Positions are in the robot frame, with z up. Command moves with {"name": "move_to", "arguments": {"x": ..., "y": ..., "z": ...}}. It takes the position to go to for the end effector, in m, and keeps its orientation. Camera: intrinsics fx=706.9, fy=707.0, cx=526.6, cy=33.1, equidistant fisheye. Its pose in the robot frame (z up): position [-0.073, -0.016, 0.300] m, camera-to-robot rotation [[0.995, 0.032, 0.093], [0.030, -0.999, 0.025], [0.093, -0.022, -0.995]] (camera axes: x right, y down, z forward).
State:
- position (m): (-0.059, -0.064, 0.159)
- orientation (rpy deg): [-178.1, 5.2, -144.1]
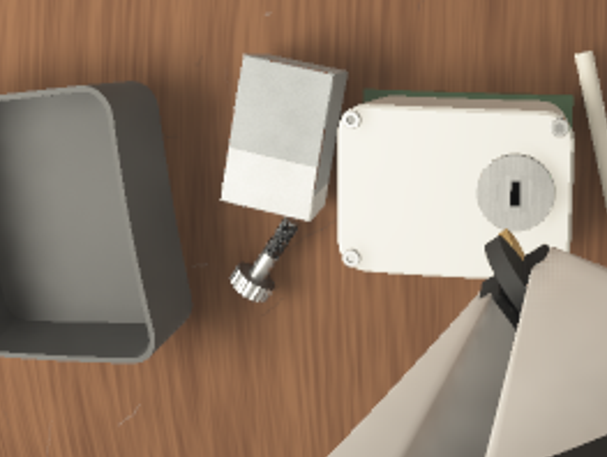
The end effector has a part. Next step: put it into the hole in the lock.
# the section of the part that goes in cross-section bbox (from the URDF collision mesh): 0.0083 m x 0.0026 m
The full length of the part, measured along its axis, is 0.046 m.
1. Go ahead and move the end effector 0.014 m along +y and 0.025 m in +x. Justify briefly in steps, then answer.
Now at (-0.059, -0.064, 0.159)
Move by (0.025, 0.014, 0.000)
x: -0.059 + 0.025 = -0.034
y: -0.064 + 0.014 = -0.050
z: 0.159 + 0.000 = 0.159
Answer: {"name": "move_to", "arguments": {"x": -0.034, "y": -0.050, "z": 0.159}}
